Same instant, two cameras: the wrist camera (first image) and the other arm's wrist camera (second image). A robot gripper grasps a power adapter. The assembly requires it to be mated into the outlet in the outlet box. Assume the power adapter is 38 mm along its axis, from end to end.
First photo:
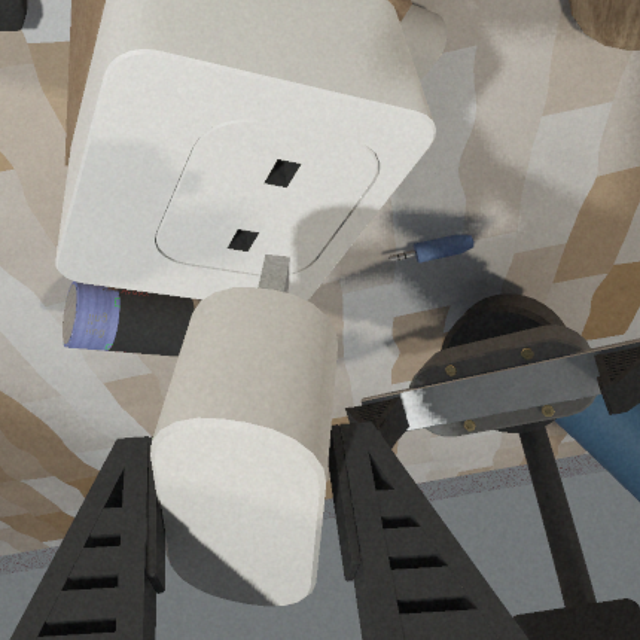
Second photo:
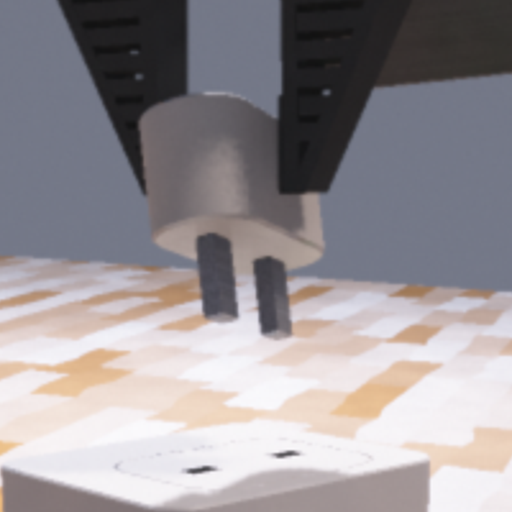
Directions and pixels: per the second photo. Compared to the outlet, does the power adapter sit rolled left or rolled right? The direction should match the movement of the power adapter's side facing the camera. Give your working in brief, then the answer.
Across its leading end, its midline runs from [241, 331] to [259, 327]
Matched to the outlet, that would run from [243, 331] to [257, 326]
So it's rolled about 21° right
=> Right
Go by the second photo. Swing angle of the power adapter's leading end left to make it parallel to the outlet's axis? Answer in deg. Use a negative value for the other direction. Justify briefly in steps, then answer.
Leading end at [250, 329]
30 mm back along its center line: [233, 175]
If it were straight, that would be at [247, 165]
The difference has a component of 13.9 px left
At about 5.3 px/mm, that's 13.9 / 5.3 = 2.6 mm
Its rear end leans asin(2.6 / 30) = 5° that way, so its leading end points right
=> 5
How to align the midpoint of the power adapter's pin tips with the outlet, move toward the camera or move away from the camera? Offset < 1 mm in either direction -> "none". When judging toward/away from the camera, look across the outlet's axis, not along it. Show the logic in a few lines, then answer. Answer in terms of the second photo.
The second photo: leading end at [250, 329], outlet at [244, 461]
The first photo: leading end at [276, 314], outlet at [261, 209]
Let g be the gap along the axis, d the offset away from the second photo's camera, and s the offset to the right in the second photo
s ≈ 1.6 mm
In the second photo it looks 25.3 mm out along the axis: 0.98 g + 0.19 d = 25.3
In the first photo it looks 18.5 mm out along the axis: 0.78 g - 0.57 d - 0.26 s = 18.5
Solving: g = 25.5 mm, d = 1.7 mm
=> Toward
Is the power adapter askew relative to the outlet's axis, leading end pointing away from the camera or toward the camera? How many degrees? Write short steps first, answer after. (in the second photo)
If it were straight, the power adapter would be seen about 84° from end-on
It's seen about 103° from end-on
Its rear end leans 103 - 84 = 19° away from the camera, so its leading end points toward the camera
=> Toward, 19 deg
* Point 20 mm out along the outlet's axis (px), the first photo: [270, 295]
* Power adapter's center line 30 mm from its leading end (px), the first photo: [248, 470]
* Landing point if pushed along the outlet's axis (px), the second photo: [252, 460]
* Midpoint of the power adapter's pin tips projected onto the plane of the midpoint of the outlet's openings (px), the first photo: [264, 201]
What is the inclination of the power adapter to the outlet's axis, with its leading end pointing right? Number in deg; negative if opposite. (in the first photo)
12
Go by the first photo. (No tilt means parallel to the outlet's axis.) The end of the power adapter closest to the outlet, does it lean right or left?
It leans right.
